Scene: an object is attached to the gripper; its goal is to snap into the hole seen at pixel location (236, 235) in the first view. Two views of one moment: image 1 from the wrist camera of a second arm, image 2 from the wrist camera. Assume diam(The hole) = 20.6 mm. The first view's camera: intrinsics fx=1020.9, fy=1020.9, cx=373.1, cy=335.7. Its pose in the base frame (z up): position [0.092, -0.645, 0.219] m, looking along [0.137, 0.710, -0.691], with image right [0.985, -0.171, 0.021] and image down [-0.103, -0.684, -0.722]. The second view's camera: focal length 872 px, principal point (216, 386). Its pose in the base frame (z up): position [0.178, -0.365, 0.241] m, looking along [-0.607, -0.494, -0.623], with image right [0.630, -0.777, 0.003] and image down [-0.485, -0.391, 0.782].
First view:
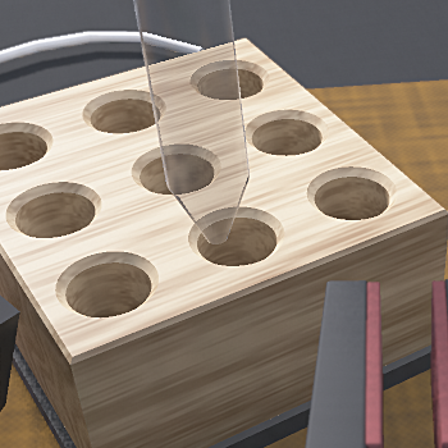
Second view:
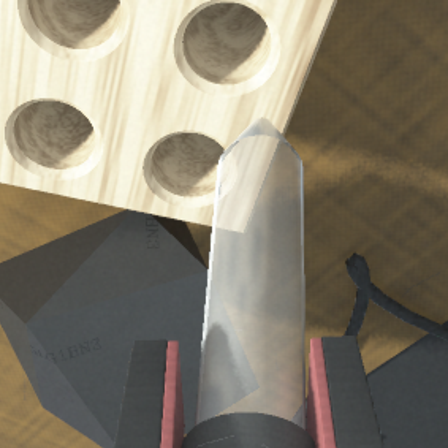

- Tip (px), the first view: (217, 238)
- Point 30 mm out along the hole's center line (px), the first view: (227, 134)
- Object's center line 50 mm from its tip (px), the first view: (187, 40)
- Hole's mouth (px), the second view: (227, 49)
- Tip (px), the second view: (262, 126)
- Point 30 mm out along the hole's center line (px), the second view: (228, 128)
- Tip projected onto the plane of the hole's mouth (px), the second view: (260, 99)
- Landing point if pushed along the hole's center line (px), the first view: (221, 273)
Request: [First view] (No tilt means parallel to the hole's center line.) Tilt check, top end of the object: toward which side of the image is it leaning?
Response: Left
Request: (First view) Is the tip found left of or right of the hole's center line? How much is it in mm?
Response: Left, 5 mm
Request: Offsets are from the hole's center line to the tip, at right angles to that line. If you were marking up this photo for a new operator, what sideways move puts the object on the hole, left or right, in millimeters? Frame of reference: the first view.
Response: Right, 5 mm
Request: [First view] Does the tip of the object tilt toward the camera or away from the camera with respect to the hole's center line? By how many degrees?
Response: Toward, 2.8°
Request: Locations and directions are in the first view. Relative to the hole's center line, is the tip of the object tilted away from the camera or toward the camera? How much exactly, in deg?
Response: Toward, 2.8°
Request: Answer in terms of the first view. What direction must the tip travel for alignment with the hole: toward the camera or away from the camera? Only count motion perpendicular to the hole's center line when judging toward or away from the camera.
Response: Away
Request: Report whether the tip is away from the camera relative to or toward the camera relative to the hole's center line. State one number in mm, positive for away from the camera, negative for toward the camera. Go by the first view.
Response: -14
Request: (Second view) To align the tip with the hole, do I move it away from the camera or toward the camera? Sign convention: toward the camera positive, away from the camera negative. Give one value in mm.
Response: 13
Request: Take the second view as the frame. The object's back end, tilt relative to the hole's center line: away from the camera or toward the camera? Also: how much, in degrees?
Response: Toward, 0.5°
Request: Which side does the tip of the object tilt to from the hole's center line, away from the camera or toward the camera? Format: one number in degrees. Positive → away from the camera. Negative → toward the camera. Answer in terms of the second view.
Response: 0.5
